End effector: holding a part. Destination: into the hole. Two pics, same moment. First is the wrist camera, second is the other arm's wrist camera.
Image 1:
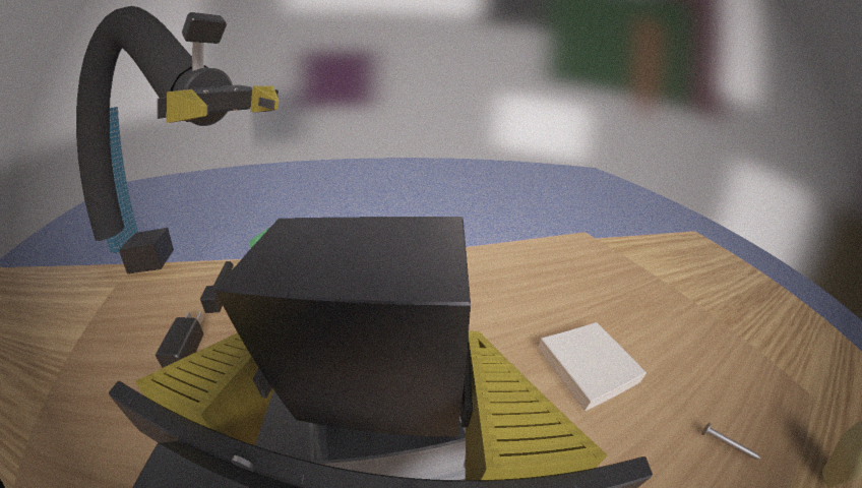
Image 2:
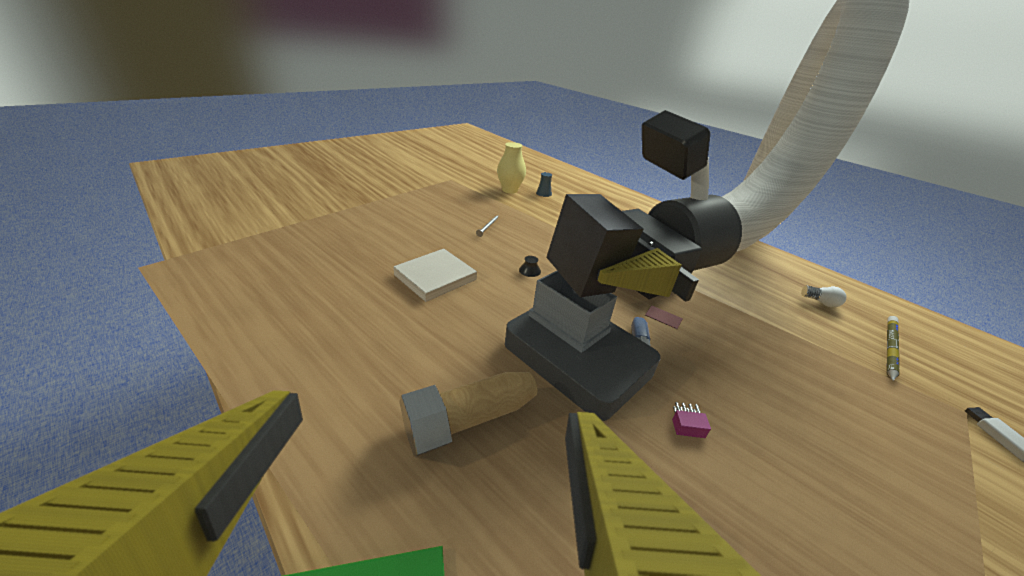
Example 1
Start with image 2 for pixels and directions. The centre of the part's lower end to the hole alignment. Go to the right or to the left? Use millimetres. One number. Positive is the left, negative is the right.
-0.4
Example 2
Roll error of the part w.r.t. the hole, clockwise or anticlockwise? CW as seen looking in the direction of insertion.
clockwise
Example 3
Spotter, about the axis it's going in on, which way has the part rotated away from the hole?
Clockwise
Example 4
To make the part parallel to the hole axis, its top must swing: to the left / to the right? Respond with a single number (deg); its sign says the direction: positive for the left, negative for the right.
7
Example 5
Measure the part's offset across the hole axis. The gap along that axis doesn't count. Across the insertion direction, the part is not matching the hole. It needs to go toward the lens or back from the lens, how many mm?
Back from the lens, 1.3 mm.
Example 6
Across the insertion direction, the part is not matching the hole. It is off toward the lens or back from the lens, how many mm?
Toward the lens, 1.3 mm.
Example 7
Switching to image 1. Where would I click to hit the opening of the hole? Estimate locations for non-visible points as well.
(383, 414)
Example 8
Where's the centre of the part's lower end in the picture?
(379, 390)
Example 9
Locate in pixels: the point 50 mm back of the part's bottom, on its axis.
(351, 276)
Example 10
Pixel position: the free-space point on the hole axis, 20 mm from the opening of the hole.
(380, 382)
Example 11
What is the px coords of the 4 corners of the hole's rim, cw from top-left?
(312, 386), (439, 371), (467, 437), (314, 460)
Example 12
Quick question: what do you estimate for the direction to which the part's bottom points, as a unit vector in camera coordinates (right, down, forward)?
[0.02, 0.86, 0.51]
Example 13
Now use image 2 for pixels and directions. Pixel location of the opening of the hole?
(576, 288)
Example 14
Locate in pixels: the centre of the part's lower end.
(579, 274)
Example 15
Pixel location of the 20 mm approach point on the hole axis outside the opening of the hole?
(581, 267)
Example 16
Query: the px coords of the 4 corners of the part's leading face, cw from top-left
(545, 257), (578, 255), (614, 292), (580, 297)
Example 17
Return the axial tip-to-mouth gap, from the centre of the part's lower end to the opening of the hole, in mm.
14.0 mm
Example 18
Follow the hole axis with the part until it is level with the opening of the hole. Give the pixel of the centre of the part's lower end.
(575, 288)
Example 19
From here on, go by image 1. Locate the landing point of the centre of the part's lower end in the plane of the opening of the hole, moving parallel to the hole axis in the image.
(382, 411)
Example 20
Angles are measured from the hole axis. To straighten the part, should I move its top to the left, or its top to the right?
Top to the right
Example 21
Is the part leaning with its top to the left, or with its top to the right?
Top to the left
